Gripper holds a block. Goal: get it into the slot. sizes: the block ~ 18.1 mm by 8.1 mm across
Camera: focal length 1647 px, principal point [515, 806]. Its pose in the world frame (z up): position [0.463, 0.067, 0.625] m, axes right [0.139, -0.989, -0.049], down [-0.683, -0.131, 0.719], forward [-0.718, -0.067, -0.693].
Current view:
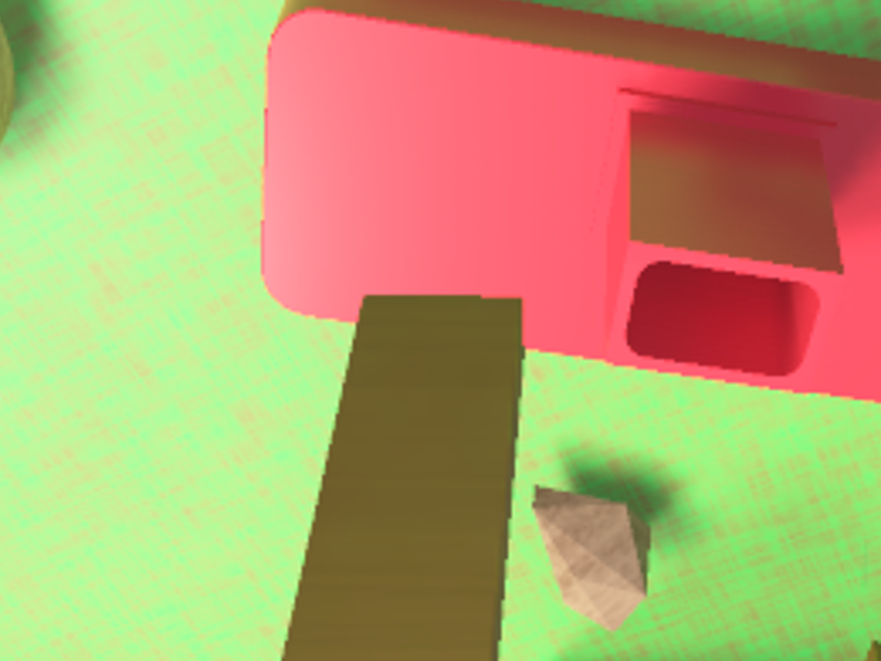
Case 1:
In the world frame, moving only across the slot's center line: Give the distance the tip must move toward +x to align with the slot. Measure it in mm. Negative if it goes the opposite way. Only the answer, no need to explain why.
-7
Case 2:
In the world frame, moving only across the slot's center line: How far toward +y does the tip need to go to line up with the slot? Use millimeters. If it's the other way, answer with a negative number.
-35
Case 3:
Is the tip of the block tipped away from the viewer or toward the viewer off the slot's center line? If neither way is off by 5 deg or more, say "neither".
neither
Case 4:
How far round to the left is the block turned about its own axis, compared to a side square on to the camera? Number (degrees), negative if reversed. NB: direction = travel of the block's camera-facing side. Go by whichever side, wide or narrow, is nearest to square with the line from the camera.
11
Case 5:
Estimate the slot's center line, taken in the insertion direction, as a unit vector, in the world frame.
[0.00, 0.00, -1.00]
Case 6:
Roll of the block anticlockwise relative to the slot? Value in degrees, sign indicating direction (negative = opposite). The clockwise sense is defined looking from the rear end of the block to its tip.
9
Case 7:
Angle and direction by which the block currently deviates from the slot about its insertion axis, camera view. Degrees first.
9° counterclockwise
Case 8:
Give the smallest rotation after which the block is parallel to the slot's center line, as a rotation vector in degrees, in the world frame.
[0, 0, 0]
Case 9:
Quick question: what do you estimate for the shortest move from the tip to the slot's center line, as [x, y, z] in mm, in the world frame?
[-7.0, -34.6, 0.0]
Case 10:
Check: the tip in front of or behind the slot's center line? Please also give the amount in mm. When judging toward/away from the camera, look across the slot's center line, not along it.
12 mm in front
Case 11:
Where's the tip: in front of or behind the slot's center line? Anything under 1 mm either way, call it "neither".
in front
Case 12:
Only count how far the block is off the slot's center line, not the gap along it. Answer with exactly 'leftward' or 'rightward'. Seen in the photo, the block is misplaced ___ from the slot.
leftward
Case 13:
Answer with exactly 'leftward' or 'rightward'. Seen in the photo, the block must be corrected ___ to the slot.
rightward
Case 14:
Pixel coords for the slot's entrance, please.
[721, 320]
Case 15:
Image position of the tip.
[444, 326]
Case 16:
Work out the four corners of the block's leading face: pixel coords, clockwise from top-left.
[361, 293], [523, 294], [524, 359], [367, 357]
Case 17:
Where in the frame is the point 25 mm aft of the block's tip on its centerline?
[425, 452]
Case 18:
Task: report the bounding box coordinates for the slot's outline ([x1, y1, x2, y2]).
[620, 257, 826, 380]
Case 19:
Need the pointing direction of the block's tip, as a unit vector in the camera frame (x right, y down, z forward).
[0.05, -0.72, 0.69]
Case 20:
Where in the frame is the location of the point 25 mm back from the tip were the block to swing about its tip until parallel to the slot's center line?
[425, 452]
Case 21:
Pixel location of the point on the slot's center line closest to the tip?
[729, 424]
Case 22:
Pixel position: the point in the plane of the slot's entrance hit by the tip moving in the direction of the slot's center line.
[459, 227]
